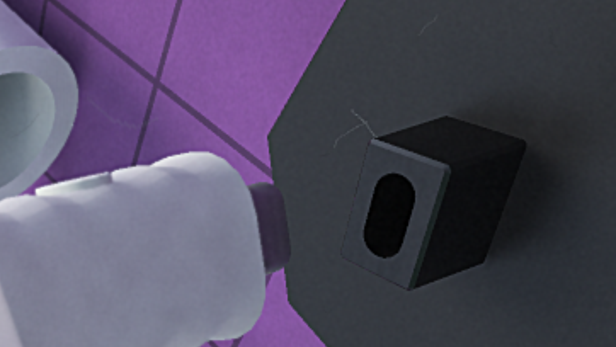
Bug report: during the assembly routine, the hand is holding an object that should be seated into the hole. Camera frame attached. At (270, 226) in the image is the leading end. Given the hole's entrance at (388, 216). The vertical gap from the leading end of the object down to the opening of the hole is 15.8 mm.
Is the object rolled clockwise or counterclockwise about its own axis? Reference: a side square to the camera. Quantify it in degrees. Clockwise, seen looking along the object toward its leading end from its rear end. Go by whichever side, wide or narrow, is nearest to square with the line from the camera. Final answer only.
clockwise, 9°
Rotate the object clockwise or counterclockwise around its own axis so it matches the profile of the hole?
clockwise
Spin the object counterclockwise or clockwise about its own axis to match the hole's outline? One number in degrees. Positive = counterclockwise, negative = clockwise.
-26
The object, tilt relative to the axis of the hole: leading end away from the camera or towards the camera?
away
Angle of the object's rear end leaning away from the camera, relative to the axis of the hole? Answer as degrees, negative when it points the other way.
-3
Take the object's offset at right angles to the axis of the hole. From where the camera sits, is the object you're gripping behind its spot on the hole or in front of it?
In front
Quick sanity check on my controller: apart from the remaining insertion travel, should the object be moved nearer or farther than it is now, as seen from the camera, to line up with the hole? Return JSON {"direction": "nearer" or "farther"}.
{"direction": "farther"}
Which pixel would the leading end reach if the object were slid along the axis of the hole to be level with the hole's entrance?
(387, 187)
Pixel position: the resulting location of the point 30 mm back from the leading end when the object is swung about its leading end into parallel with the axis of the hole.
(21, 310)
